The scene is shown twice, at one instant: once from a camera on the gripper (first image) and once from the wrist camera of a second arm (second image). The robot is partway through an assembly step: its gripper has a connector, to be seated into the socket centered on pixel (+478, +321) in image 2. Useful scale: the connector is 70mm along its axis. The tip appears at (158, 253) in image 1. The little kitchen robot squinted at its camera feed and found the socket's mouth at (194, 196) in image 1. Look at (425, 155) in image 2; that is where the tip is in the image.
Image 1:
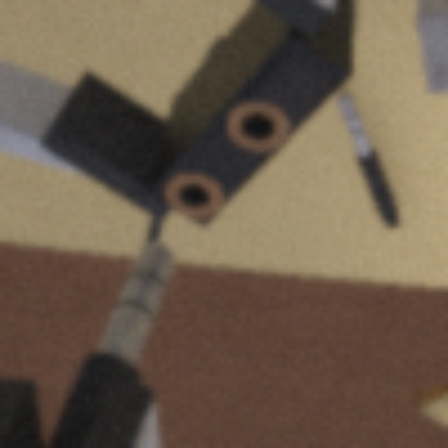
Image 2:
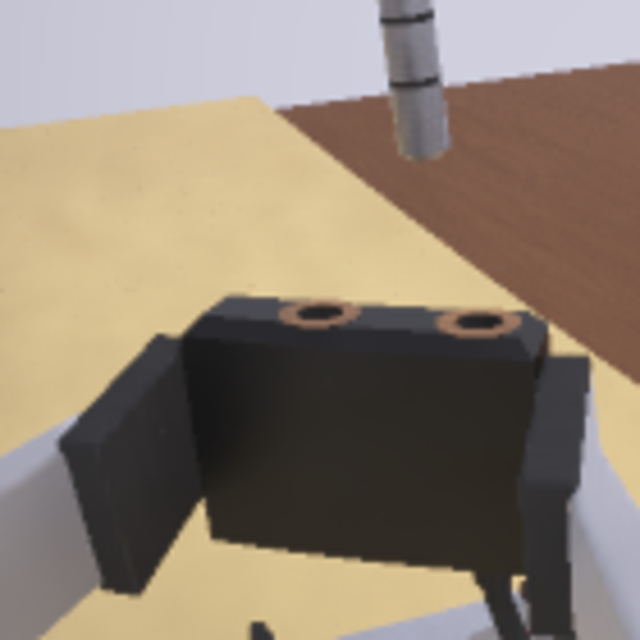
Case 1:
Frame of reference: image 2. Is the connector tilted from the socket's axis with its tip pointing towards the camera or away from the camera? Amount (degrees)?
7° away
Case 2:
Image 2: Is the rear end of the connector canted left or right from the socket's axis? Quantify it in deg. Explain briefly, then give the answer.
Tip at (425, 155)
10 mm back along its center line: (414, 74)
If it were straight, that would be at (423, 72)
The difference has a component of 9.0 px left
At about 8.4 px/mm, that's 9.0 / 8.4 = 1.1 mm
Its rear end leans asin(1.1 / 10) = 6° that way, so its tip points right
Answer: 6° left
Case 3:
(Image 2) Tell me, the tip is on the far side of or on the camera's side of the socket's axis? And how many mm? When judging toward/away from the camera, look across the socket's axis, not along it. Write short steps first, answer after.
Image 2: tip at (425, 155), socket at (478, 321)
Image 1: tip at (158, 253), socket at (194, 196)
Let g be the gap along the axis, d the offset away from image 2's camera, and s the offset to the right in image 2
s ≈ -5.9 mm
In image 2 it looks 20.0 mm out along the axis: 0.94 g + 0.33 d + 0.01 s = 20.0
In image 1 it looks -3.9 mm across the axis (right is positive): 0.99 d - 0.16 s = -3.9
Solving: g = 23.1 mm, d = -4.9 mm
Answer: 4.9 mm to the camera's side
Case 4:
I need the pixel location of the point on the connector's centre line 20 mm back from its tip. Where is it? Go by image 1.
(128, 330)
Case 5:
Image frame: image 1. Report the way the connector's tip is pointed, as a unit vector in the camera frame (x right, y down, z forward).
[0.08, -0.51, 0.86]
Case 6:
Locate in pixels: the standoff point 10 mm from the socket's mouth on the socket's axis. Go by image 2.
(476, 248)
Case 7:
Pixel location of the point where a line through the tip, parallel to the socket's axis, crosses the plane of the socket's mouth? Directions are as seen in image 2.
(432, 336)
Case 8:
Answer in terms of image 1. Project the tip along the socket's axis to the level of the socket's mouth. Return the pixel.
(179, 166)
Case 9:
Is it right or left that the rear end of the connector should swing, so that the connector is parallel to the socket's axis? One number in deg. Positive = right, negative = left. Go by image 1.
5
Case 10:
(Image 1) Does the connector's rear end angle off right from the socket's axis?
no
